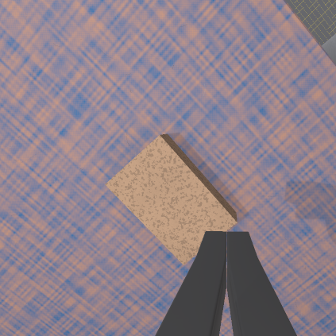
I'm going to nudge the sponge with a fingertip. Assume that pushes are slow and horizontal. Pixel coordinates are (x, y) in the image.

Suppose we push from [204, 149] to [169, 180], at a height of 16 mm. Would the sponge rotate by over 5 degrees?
Yes.
